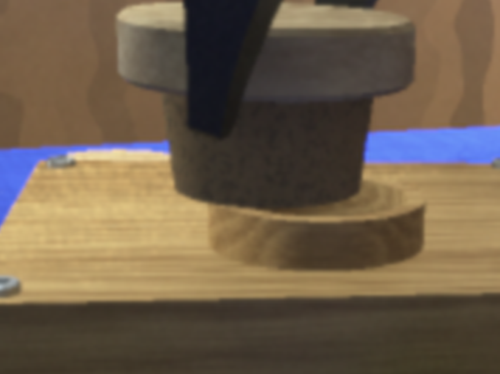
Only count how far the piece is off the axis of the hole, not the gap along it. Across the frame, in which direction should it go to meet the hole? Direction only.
right

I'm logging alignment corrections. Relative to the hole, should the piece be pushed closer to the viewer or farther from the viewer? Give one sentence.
It should be pushed farther from the viewer.
